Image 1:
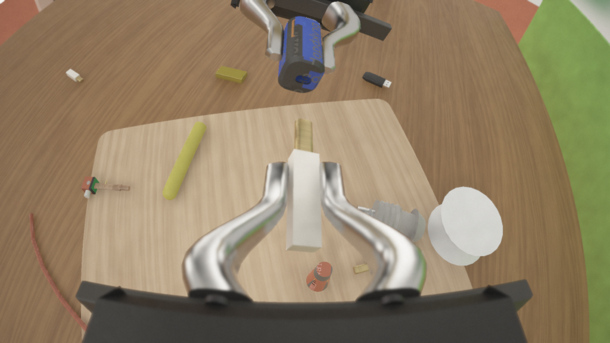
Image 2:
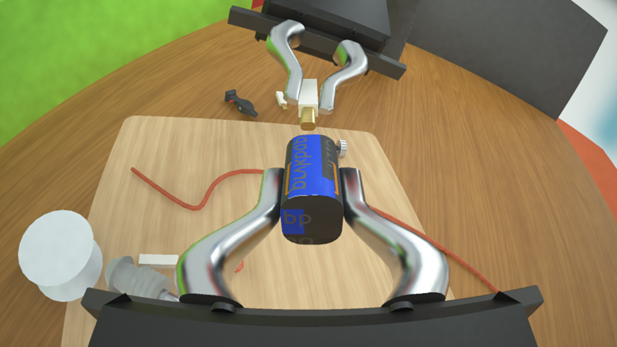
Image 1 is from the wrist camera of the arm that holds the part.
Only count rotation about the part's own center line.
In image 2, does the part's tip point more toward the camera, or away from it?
toward

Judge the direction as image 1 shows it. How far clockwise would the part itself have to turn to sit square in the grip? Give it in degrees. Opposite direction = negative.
-20

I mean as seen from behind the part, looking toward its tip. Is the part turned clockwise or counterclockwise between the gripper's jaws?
clockwise
